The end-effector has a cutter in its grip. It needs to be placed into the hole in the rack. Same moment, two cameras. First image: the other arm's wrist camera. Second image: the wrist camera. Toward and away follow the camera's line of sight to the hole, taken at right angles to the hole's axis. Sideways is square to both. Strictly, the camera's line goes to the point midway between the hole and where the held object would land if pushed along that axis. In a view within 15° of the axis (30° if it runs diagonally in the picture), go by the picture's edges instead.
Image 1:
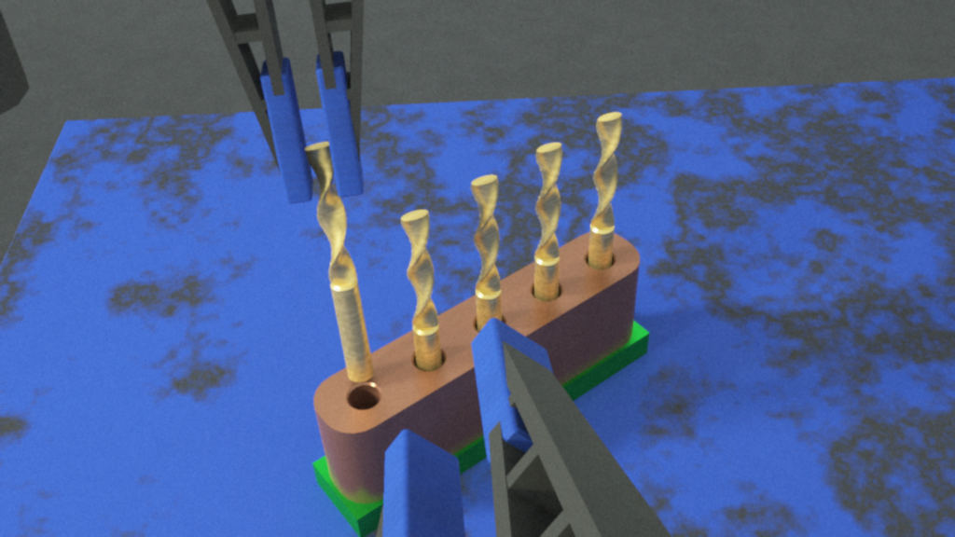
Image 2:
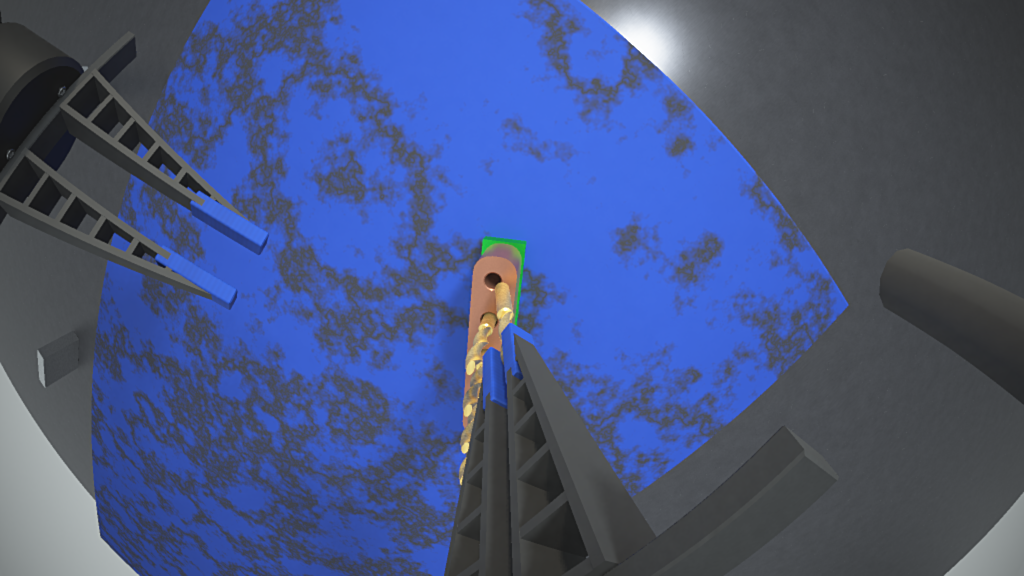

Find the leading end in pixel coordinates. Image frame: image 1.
[361, 375]
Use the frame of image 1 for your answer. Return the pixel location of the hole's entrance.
[364, 395]
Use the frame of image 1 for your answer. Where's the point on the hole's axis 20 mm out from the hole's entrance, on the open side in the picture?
[356, 350]
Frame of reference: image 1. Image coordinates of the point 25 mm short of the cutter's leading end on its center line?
[348, 307]
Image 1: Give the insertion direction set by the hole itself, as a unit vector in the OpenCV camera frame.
[0.04, 0.73, 0.68]
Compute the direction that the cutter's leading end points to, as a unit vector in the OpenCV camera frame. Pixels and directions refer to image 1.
[0.09, 0.84, 0.54]
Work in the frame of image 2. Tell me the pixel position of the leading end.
[502, 288]
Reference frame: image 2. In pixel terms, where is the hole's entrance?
[492, 281]
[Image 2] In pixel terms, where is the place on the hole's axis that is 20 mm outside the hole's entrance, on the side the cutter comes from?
[487, 292]
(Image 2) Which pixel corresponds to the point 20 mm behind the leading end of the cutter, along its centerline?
[503, 303]
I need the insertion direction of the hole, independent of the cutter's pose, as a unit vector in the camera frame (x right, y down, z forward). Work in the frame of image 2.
[0.10, -0.30, 0.95]
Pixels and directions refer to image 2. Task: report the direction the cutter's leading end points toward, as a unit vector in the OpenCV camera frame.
[-0.06, -0.38, 0.92]
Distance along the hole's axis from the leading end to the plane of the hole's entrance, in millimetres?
1.9 mm
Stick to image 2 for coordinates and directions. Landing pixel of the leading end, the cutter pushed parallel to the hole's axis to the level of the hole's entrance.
[502, 287]
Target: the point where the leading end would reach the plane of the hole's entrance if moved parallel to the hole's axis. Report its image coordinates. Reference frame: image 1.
[362, 380]
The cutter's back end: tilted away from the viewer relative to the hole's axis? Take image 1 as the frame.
Yes
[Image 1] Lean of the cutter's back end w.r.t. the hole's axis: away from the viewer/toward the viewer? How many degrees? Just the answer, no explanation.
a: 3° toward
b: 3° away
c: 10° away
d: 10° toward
c
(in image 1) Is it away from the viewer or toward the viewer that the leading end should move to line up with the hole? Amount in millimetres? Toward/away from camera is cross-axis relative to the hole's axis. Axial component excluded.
6.3 mm toward
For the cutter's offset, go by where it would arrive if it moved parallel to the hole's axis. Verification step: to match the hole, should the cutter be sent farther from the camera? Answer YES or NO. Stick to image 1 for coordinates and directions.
NO
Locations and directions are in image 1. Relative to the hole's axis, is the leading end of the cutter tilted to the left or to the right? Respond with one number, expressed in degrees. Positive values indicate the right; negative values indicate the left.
1
